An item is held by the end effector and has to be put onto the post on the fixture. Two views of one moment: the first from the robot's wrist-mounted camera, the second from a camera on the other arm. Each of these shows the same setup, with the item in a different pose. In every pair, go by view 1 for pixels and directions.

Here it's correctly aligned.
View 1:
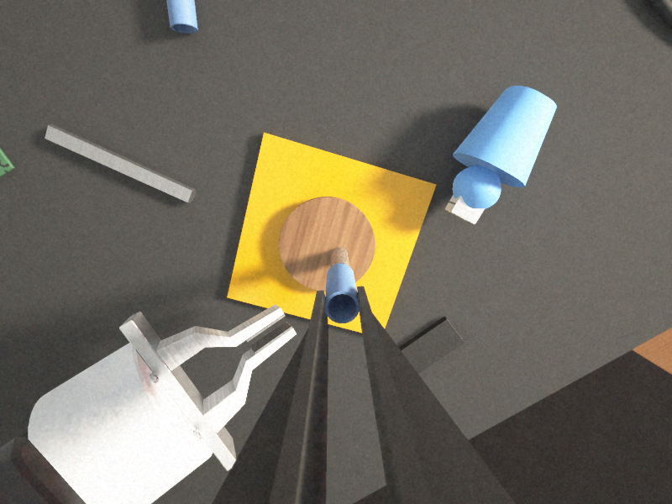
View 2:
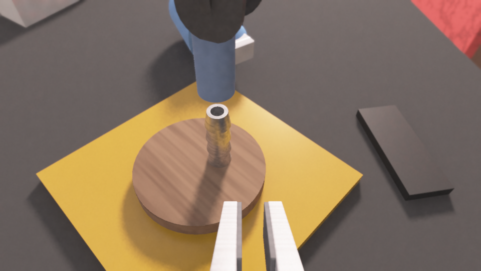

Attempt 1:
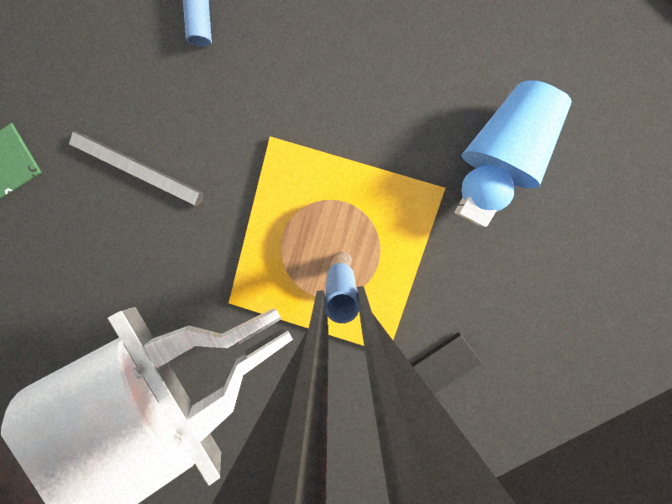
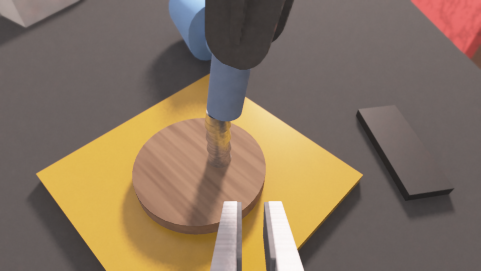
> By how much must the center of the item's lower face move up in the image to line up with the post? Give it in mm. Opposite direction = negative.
+2.6
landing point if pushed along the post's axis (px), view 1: x=340, y=275

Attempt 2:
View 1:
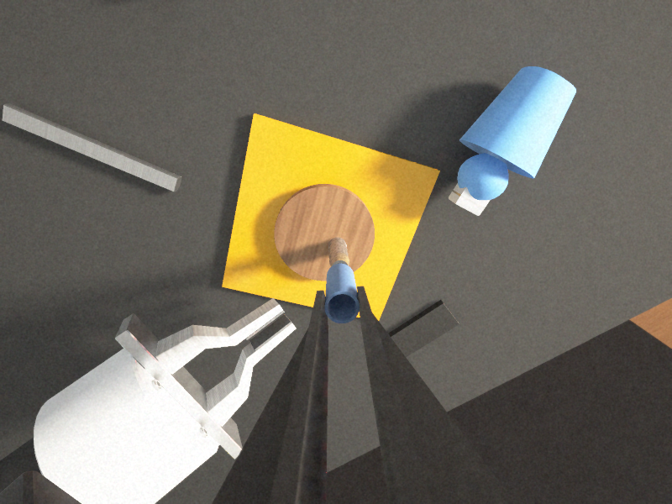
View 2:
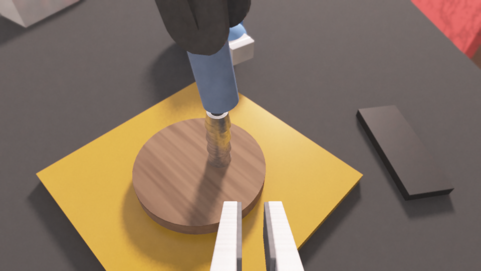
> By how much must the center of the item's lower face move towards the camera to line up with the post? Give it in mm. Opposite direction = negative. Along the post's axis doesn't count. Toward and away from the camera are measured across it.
+1.8
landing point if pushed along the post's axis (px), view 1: x=339, y=271

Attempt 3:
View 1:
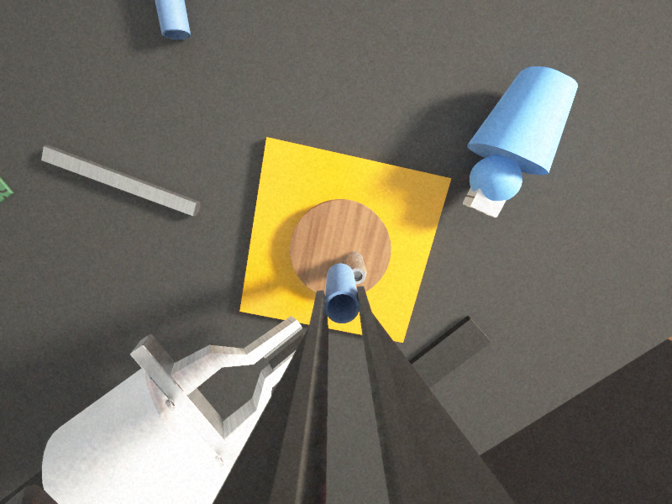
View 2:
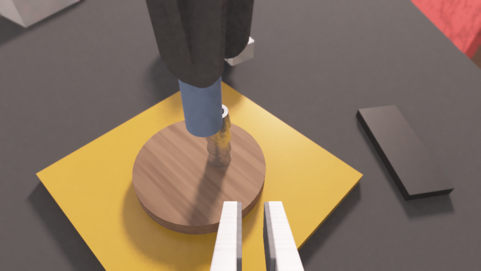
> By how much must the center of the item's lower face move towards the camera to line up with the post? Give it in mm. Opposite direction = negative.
-1.1
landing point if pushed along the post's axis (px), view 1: x=340, y=276
